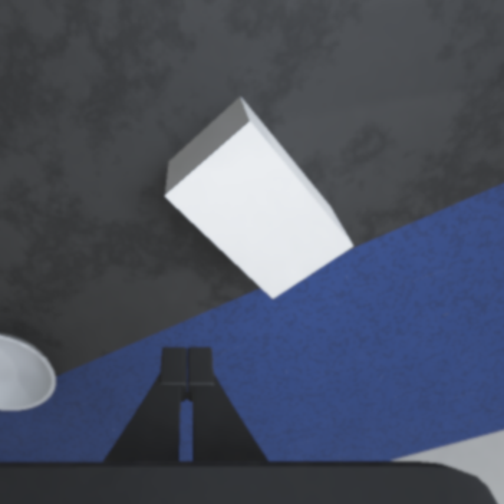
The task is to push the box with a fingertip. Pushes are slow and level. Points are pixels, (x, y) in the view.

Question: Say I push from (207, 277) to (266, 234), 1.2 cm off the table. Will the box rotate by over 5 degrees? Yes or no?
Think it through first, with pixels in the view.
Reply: In the view, it goes mostly right.
The center of mass is at (257, 202). Projected to the push's height, it's at (254, 193).
The push's line passes below the center of mass.
Pushing right, below the center of mass, turns it counterclockwise.
Answer: Yes
